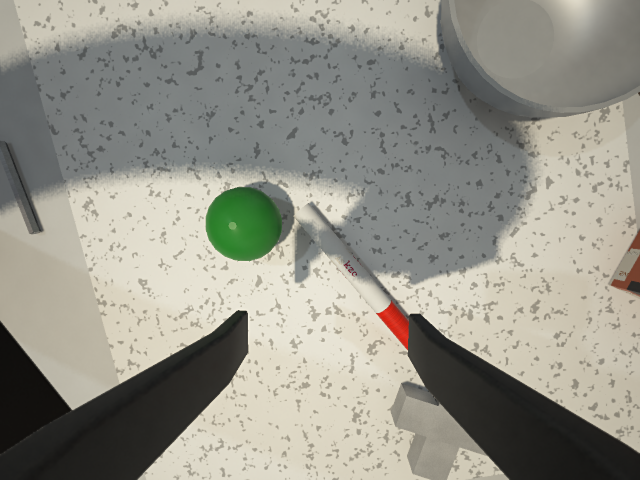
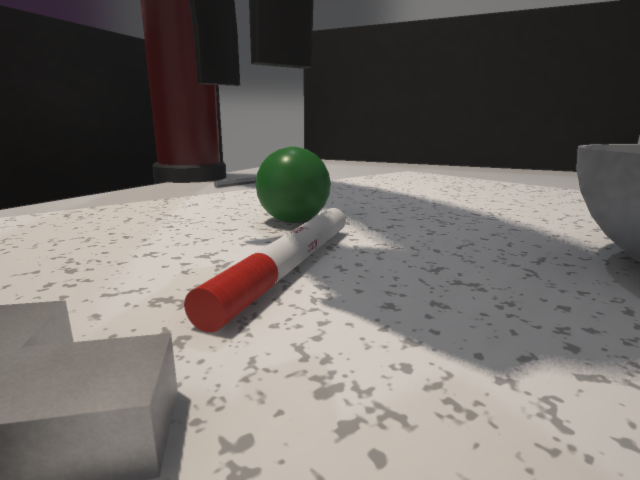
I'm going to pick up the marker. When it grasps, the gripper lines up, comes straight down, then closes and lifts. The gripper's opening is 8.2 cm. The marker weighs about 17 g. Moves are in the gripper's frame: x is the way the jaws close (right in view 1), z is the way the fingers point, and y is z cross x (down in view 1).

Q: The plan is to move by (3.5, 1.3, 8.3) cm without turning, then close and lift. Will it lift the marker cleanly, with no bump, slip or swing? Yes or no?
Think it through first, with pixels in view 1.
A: Open fingertips: (320, 306) and (423, 308)
Their height above the table: 0.7 cm
Way in: clear.
The fingers overlap it by 0.9 cm from their tips.
Width at the pads: 3.6 cm
Once gripped, the pads press on it head-on.
Weight: about 17 g
Center of mass: (359, 277), 3.1 cm horizontally from the middle of where it's gripped
The pads can hold that.
Answer: Yes
